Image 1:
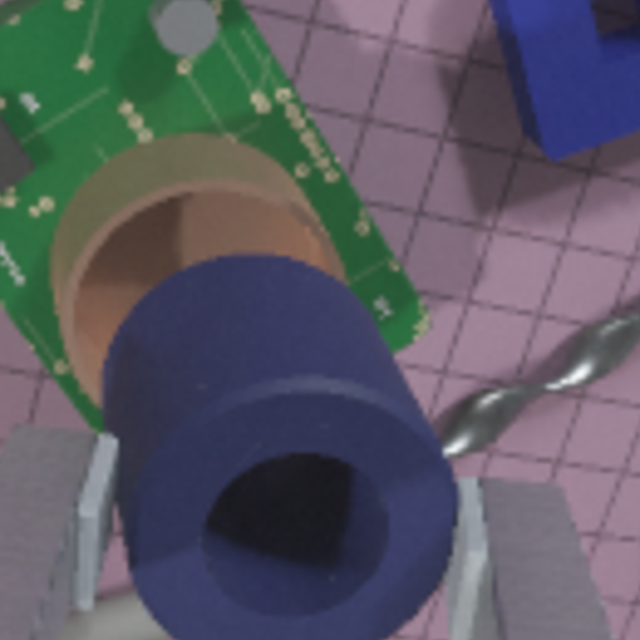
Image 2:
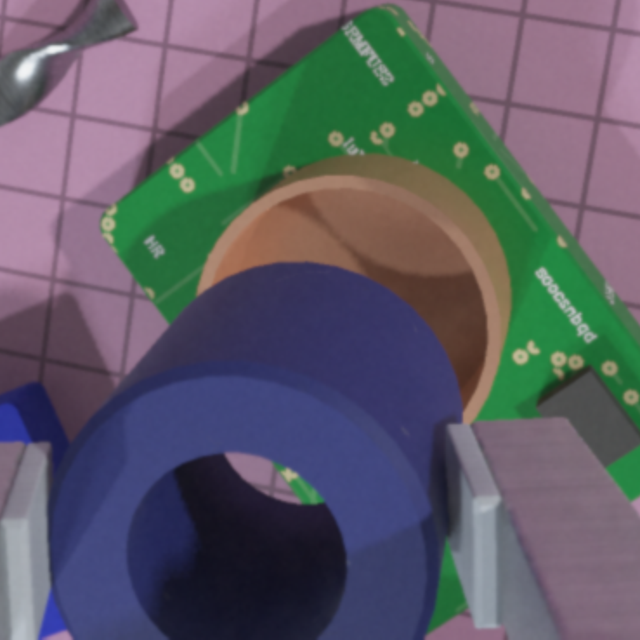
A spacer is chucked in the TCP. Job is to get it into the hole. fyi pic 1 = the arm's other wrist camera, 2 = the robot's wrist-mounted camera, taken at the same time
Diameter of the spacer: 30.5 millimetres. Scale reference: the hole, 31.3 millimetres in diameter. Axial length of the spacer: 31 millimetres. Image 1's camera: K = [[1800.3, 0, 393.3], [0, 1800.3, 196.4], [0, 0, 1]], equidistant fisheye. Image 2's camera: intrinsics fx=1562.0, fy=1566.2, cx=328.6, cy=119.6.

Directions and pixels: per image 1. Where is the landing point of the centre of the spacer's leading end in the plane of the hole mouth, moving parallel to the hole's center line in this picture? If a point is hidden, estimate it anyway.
[208, 297]
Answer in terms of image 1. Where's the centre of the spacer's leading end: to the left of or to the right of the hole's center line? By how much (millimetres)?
Right, 1 mm
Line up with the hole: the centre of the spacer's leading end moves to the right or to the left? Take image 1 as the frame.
Left
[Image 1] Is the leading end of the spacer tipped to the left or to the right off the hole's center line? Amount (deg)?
Right, 1 degree
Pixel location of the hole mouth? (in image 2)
[345, 329]
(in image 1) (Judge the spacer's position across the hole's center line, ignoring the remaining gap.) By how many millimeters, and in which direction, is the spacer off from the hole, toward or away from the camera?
2 mm toward the camera
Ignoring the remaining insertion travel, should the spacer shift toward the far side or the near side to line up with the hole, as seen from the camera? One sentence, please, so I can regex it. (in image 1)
It should shift toward the far side.
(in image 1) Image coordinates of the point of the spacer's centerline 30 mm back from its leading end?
[294, 529]
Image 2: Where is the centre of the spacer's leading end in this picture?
[302, 418]
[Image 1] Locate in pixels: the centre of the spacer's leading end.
[245, 389]
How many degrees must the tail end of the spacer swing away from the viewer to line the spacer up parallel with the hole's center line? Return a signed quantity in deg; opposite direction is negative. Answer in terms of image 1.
2
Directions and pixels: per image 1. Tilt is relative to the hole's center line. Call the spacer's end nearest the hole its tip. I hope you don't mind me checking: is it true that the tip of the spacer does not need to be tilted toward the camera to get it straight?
No
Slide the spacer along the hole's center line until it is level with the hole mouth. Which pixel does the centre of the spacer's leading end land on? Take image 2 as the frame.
[345, 349]
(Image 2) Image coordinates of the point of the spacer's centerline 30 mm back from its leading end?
[239, 553]
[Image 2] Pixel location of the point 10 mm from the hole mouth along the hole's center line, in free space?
[328, 354]
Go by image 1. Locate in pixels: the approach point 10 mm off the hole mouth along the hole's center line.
[220, 352]
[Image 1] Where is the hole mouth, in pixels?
[206, 315]
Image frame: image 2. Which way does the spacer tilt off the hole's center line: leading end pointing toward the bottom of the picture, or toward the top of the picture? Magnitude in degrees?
Up, 1 degree
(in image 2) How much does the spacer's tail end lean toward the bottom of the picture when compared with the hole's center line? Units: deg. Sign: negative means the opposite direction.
1
